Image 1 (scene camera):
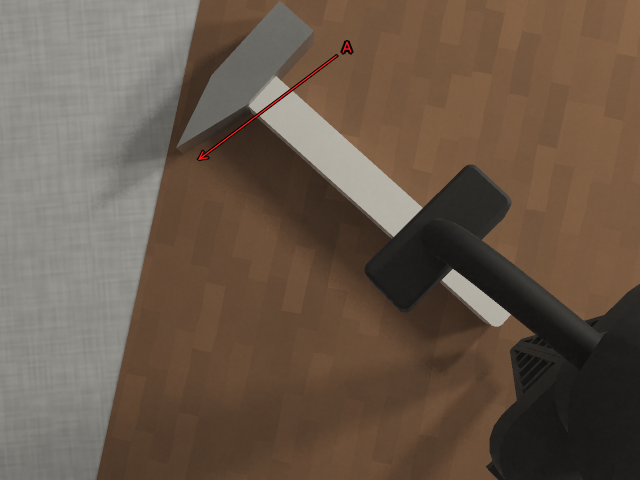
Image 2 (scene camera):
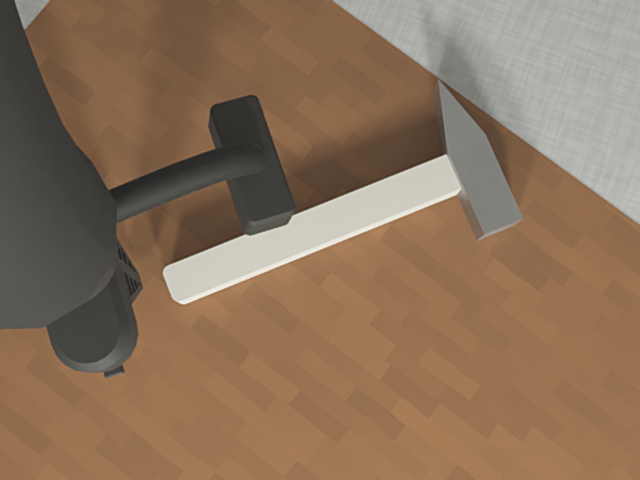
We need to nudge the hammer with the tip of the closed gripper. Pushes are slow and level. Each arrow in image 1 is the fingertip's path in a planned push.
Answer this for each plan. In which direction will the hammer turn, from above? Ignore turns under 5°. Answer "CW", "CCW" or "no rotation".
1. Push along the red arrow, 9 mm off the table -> CW
